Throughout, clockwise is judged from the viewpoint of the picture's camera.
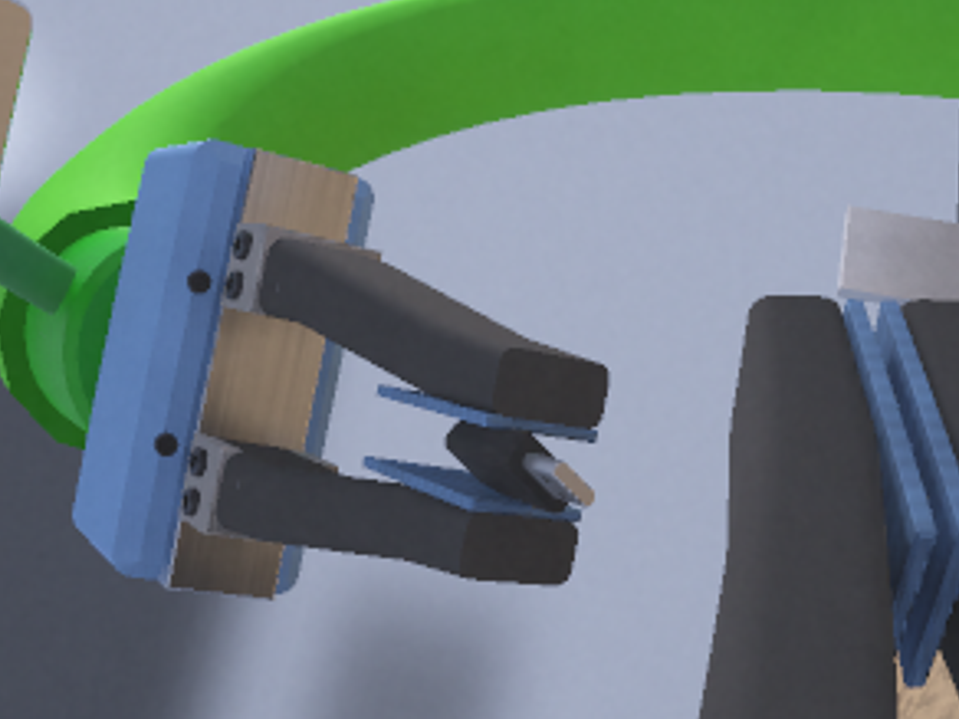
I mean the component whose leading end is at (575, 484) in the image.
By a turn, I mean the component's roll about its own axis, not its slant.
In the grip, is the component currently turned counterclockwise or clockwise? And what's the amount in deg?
Clockwise, 31°
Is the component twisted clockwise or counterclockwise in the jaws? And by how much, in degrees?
Clockwise, 31°
